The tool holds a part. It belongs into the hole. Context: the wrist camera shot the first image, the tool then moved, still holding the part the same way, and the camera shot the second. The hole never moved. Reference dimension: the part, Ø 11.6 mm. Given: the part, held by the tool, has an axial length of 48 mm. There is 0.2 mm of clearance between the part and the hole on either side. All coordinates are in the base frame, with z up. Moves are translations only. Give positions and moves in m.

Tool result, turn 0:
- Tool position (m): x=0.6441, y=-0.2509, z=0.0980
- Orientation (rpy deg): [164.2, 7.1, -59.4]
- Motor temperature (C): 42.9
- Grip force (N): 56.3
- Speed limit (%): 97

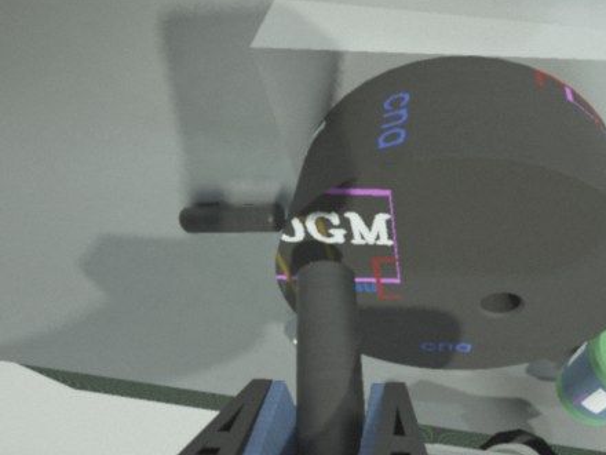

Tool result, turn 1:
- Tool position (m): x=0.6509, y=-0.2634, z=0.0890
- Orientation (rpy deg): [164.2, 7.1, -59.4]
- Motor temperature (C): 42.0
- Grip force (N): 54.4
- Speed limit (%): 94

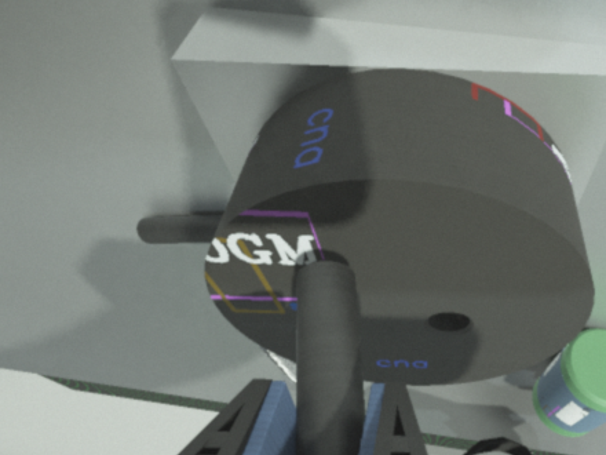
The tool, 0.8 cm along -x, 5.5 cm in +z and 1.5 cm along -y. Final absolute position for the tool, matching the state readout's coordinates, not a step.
x=0.6429, y=-0.2784, z=0.1440
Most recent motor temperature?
42.0 C
